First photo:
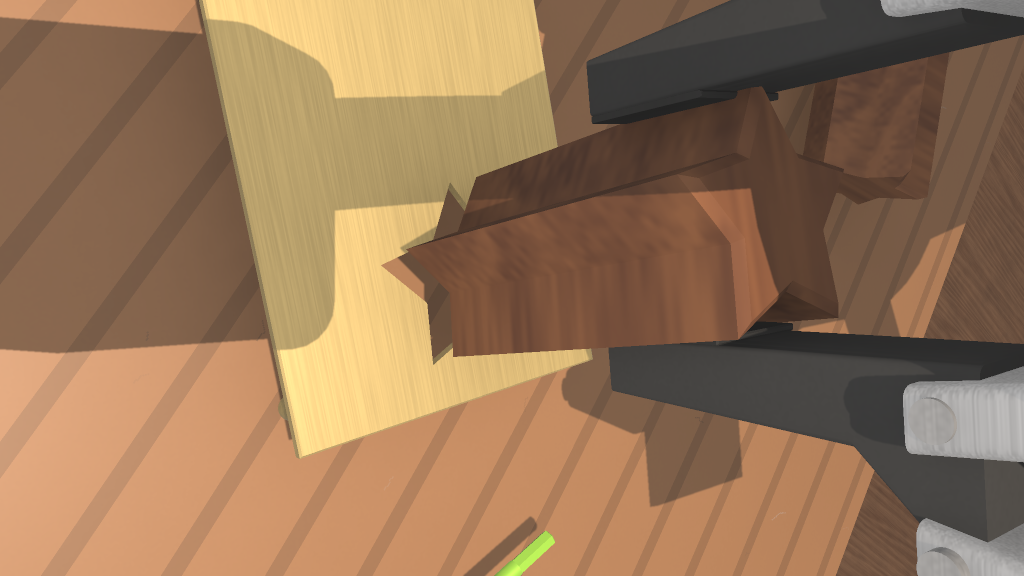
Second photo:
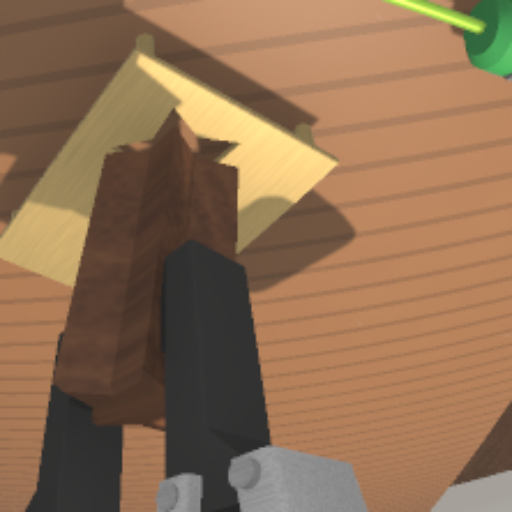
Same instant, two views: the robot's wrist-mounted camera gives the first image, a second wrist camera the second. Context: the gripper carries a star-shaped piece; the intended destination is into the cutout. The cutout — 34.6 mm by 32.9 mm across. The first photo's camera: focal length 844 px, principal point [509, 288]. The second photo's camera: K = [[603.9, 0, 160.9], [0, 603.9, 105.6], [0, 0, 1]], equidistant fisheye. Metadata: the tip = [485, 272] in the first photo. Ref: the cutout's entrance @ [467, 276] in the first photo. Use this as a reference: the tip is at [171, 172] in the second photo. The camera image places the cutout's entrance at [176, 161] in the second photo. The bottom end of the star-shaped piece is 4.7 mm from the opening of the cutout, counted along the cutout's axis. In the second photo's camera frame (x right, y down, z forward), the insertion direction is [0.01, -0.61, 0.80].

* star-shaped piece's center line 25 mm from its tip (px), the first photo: [571, 255]
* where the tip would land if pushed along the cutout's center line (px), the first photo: [472, 272]
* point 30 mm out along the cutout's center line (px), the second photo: [177, 247]

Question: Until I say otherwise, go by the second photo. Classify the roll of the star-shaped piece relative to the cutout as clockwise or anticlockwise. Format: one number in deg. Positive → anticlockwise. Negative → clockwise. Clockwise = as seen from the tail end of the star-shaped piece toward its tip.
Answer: -6
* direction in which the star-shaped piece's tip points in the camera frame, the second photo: [0.10, -0.64, 0.76]

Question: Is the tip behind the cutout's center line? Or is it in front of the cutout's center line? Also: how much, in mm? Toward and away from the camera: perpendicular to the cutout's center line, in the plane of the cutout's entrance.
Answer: 0.4 mm in front

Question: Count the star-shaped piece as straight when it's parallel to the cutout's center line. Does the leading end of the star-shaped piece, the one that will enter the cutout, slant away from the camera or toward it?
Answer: toward
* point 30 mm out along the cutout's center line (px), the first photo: [563, 275]
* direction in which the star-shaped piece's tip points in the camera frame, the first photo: [-0.59, 0.10, 0.80]
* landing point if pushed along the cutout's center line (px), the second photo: [170, 160]

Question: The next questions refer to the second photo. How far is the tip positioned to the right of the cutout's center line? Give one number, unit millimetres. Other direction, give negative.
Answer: -1.4

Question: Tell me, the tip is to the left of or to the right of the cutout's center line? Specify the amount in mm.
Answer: 1.4 mm left
